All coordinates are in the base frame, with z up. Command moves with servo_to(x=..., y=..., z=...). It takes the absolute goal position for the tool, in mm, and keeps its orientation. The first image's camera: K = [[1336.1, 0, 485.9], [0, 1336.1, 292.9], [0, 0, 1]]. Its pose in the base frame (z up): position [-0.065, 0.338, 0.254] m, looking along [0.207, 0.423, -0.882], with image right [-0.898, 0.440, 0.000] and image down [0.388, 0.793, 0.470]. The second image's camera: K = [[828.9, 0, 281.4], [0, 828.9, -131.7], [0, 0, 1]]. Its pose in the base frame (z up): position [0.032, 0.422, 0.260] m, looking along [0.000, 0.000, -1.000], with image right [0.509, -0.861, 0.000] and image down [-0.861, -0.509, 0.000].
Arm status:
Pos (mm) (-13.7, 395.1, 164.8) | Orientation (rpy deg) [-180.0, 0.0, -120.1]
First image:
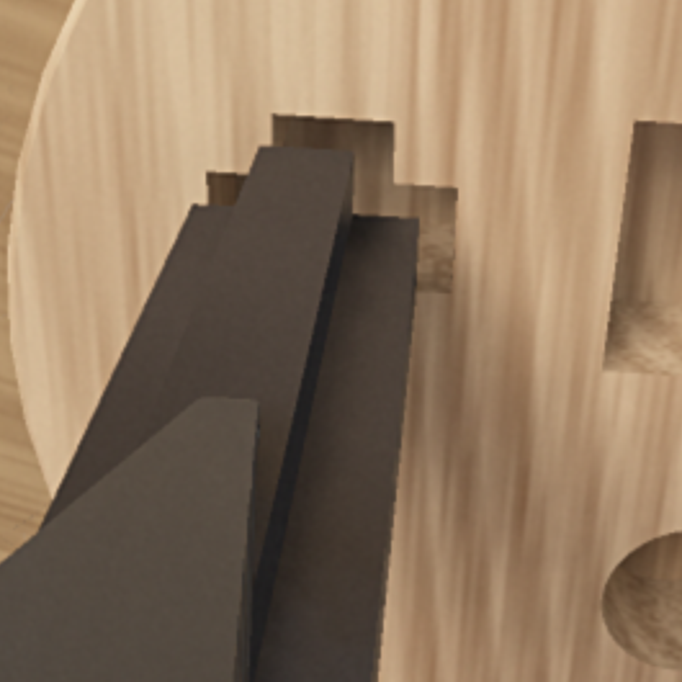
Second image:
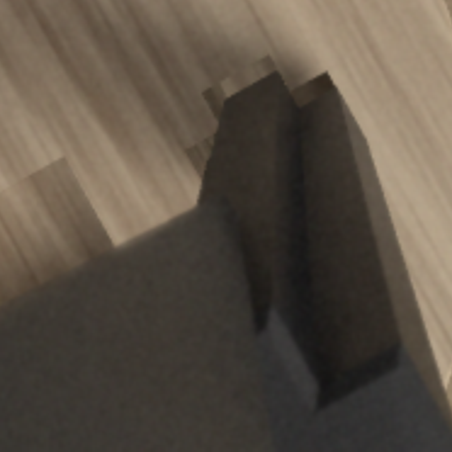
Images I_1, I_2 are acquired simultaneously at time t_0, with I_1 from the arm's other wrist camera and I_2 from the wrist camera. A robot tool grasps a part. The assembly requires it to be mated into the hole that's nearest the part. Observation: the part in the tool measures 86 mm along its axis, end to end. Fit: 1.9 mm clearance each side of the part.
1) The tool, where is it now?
(-13.7, 395.1, 164.8)
